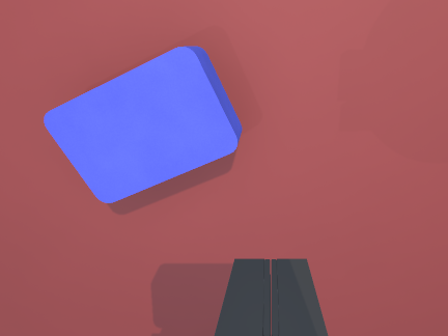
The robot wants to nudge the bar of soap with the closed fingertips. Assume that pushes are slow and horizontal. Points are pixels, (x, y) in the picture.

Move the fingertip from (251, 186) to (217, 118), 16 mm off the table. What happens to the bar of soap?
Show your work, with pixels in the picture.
In the picture, it goes mostly up.
The center of mass is at (150, 126).
The push's line passes right of the center of mass.
Pushing up, right of the center of mass, turns it counterclockwise.
Answer: It slides, and turns counterclockwise by about 25° (seen from above).
